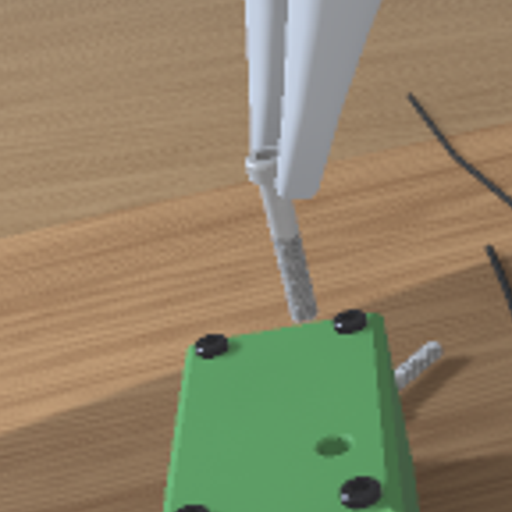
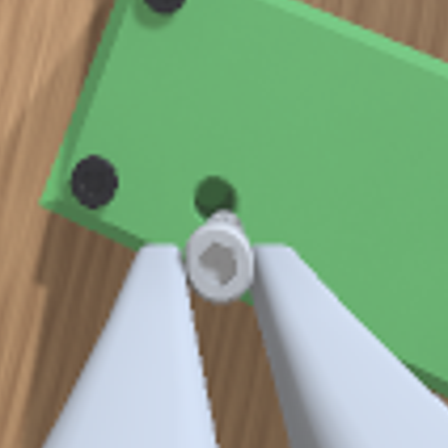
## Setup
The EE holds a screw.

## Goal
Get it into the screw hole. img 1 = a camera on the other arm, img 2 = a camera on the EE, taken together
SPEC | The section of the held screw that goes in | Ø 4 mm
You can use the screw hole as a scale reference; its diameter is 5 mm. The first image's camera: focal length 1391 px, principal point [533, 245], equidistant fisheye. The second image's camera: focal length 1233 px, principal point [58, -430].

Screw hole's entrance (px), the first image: [334, 444]
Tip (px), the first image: [305, 315]
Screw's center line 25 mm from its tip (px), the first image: [268, 159]
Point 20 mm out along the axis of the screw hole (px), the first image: [307, 328]
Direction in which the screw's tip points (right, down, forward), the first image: [0.11, 0.85, 0.51]
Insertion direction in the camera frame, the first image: [0.12, 0.89, 0.44]
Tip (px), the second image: [225, 231]
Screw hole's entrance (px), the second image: [214, 202]
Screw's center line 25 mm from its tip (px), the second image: [218, 263]
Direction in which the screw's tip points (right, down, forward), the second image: [0.15, 0.38, 0.91]
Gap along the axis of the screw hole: 22 mm
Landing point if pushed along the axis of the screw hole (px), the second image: [214, 203]
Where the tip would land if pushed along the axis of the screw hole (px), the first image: [335, 444]
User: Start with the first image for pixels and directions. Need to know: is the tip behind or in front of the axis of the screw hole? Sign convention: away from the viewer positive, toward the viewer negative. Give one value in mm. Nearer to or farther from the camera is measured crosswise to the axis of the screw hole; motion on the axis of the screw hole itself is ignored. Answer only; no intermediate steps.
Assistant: 0
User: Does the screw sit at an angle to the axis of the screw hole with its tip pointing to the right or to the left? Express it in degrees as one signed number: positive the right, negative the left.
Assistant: 1
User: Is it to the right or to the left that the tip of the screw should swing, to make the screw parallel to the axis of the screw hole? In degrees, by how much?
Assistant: Left, 1 degree
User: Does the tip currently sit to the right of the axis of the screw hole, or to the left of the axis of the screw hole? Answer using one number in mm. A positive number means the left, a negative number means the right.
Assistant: 0
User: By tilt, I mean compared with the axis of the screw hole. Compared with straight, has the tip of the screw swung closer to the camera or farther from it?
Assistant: farther
